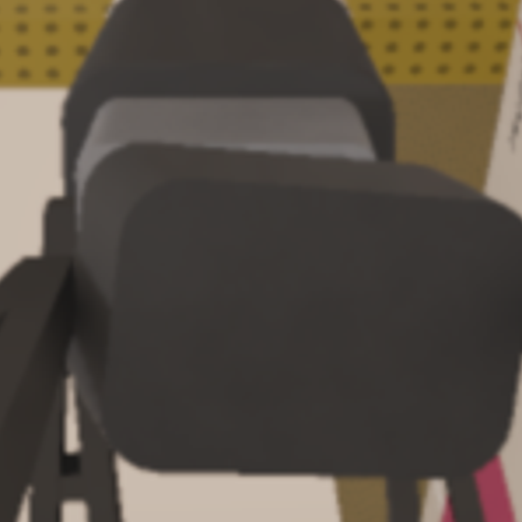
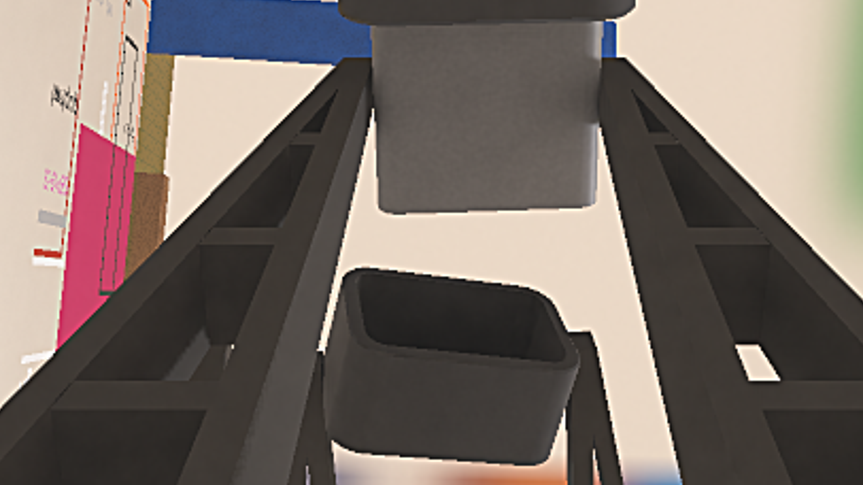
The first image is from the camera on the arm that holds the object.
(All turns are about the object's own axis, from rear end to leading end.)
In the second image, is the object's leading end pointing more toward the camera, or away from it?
Toward

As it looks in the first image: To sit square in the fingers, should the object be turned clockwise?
No
